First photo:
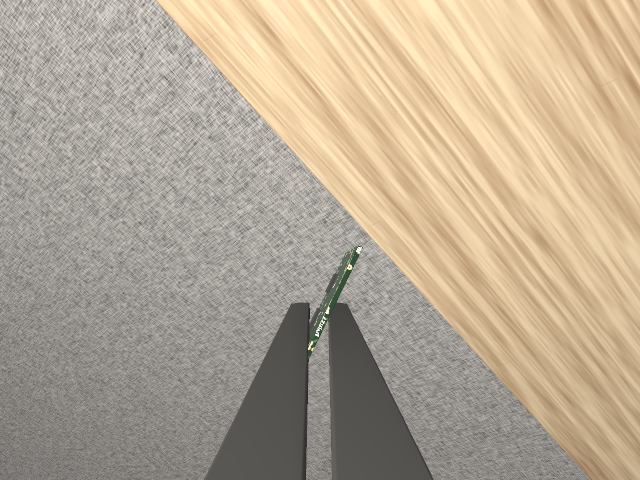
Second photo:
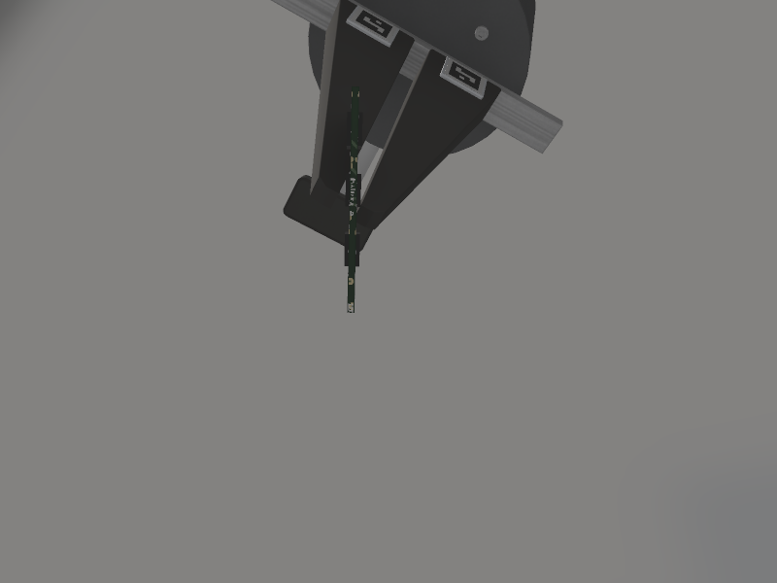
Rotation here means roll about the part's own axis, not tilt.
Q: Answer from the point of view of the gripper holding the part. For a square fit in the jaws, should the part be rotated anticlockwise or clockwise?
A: anticlockwise
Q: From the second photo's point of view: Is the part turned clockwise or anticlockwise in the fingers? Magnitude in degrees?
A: anticlockwise, 26.2°
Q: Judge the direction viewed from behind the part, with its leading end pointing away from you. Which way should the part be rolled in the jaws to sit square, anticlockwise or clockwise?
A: anticlockwise
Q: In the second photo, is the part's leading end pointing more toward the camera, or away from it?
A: toward
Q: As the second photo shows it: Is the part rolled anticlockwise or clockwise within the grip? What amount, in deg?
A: anticlockwise, 26.2°
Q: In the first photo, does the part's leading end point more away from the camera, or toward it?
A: away
